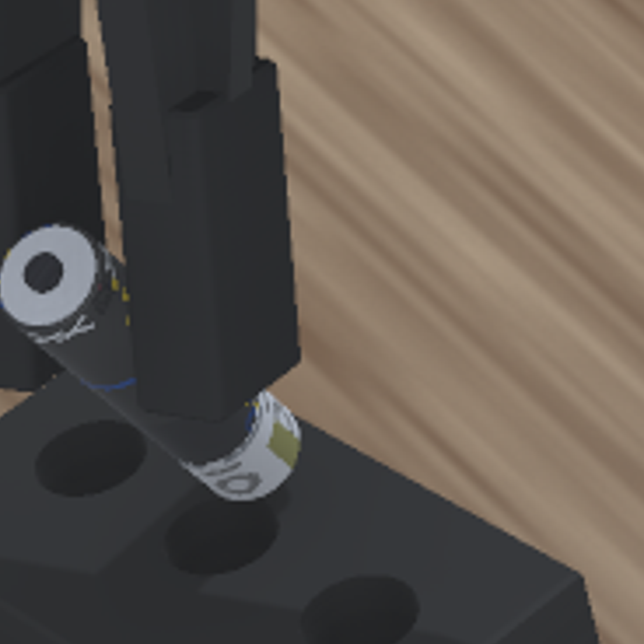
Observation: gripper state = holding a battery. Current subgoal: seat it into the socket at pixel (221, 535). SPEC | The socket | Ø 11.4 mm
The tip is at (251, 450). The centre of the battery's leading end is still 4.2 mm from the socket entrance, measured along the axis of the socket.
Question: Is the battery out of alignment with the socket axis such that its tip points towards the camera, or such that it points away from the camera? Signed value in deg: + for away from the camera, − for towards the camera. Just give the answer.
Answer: +23

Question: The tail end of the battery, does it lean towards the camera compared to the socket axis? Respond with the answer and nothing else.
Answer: yes

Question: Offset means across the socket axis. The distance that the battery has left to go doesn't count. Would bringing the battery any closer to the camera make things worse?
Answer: No

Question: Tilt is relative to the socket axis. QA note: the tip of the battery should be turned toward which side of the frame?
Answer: Left

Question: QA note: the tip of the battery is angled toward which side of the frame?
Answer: Right

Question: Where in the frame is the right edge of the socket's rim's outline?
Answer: (278, 517)

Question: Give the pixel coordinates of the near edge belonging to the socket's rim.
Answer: (231, 571)

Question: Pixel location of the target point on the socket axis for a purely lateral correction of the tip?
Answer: (211, 501)

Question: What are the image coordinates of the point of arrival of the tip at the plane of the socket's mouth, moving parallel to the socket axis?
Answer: (261, 483)

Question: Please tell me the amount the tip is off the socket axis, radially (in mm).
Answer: 8 mm
